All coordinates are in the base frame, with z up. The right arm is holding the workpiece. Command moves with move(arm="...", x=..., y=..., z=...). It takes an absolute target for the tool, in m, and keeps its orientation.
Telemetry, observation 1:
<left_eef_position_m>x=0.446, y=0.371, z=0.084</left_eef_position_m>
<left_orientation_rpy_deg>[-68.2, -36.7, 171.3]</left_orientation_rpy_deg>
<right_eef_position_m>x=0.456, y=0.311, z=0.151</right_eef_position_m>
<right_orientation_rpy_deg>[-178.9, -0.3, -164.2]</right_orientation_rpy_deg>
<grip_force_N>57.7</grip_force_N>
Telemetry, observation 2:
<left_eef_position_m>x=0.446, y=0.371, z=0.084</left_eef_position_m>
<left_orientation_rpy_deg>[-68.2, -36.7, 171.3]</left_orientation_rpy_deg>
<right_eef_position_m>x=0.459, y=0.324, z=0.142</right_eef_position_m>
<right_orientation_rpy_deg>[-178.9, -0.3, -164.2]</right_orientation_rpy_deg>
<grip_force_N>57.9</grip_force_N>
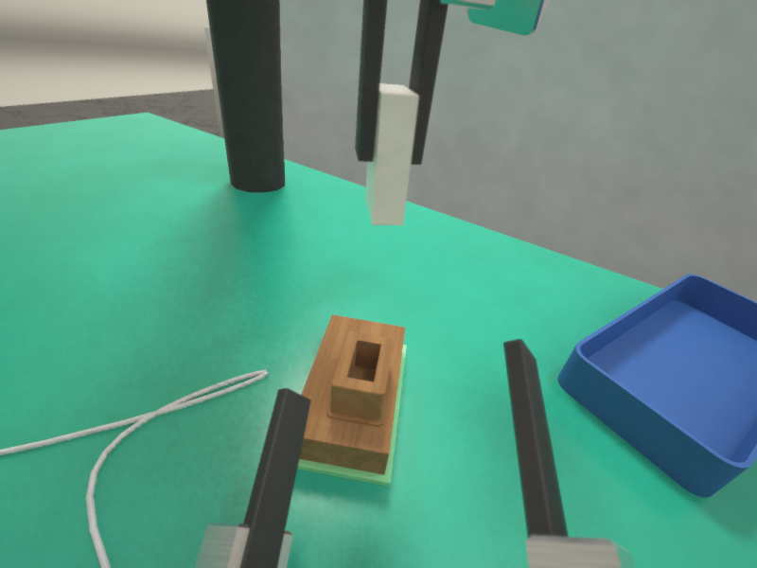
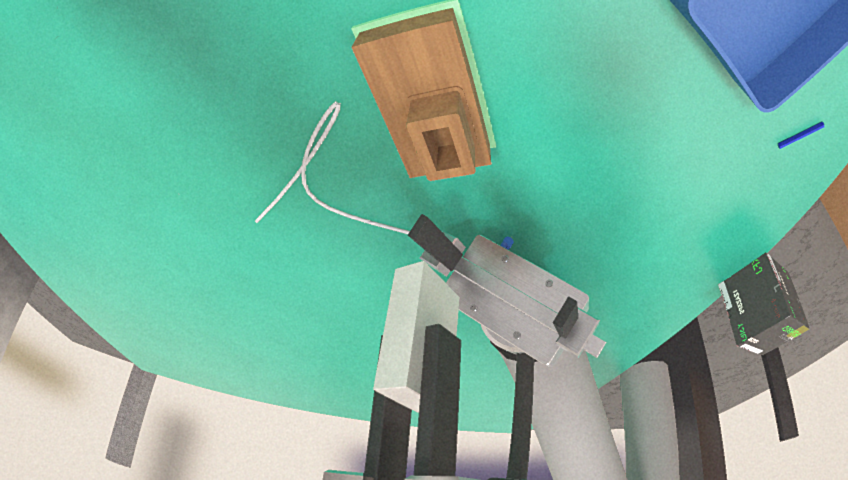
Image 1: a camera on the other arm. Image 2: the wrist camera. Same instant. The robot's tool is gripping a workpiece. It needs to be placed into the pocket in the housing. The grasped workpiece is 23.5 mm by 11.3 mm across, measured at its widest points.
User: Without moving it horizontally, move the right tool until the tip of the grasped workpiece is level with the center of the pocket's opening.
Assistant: move(arm="right", x=0.459, y=0.324, z=0.065)
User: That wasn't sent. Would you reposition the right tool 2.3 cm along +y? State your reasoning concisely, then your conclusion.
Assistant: Now at x=0.459, y=0.324, z=0.142
Move by x=0.000, y=0.023, z=0.000
x: 0.459 + 0.000 = 0.459
y: 0.324 + 0.023 = 0.347
z: 0.142 + 0.000 = 0.142
Final answer: move(arm="right", x=0.459, y=0.347, z=0.142)
